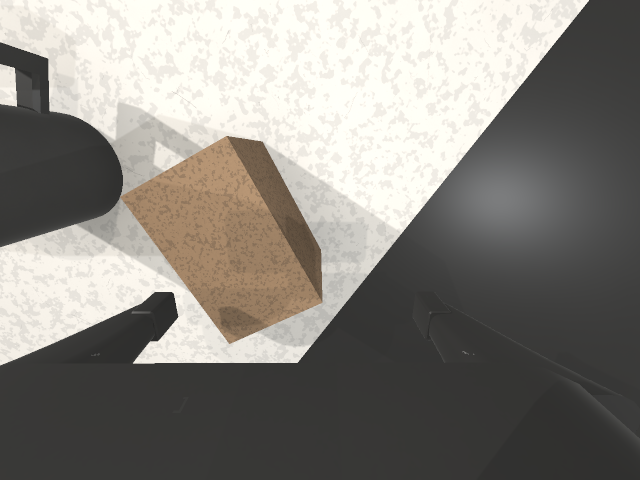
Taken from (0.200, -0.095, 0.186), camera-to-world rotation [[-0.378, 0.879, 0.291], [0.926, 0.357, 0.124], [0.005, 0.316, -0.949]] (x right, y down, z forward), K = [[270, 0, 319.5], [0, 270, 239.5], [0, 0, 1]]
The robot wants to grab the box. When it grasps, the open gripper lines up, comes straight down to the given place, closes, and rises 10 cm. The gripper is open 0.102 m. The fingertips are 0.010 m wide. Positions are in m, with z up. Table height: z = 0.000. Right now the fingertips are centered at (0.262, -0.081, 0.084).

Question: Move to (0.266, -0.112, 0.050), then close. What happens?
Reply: It's held firmly, and lifts cleanly.

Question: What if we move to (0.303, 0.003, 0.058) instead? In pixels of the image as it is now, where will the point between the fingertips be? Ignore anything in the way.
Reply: (405, 381)

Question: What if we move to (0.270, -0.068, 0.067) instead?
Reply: (315, 306)

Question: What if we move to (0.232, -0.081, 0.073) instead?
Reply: (322, 234)
